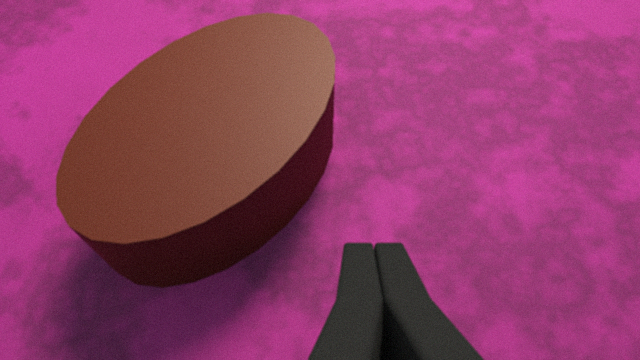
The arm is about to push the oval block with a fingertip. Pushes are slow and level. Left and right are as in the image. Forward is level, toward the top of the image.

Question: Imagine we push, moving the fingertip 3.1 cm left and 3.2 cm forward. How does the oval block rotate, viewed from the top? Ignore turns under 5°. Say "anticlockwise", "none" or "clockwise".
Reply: none
